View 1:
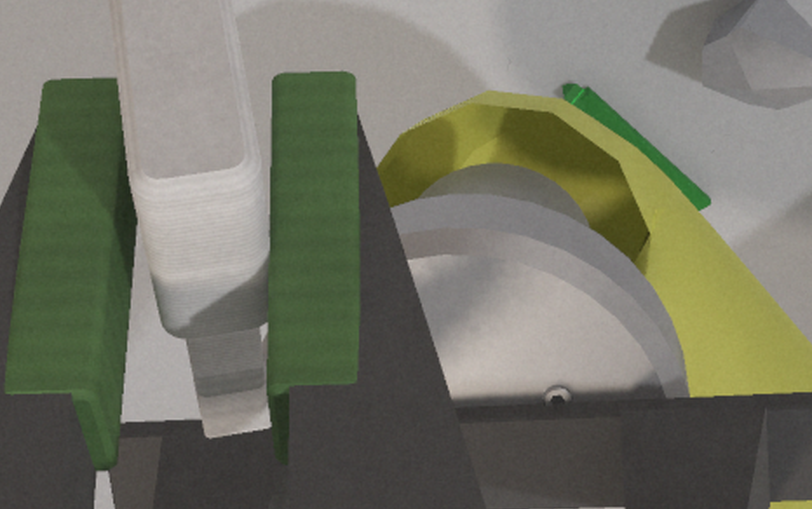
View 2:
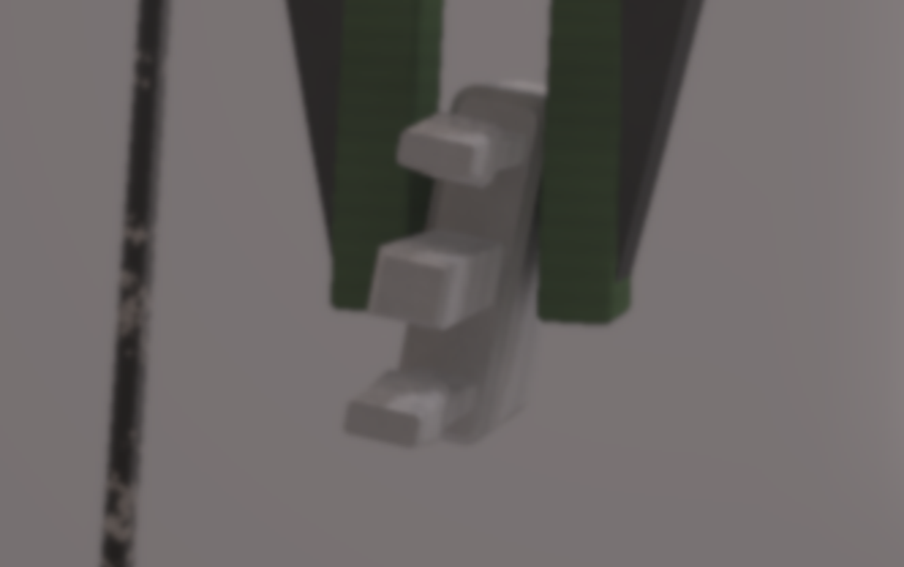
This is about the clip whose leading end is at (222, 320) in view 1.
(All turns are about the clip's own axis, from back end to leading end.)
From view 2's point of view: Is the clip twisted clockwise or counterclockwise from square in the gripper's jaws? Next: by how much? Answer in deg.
Clockwise, 9 degrees
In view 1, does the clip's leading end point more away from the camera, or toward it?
Away
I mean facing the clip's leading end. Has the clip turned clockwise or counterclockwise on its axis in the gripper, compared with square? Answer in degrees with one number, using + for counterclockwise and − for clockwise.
-9
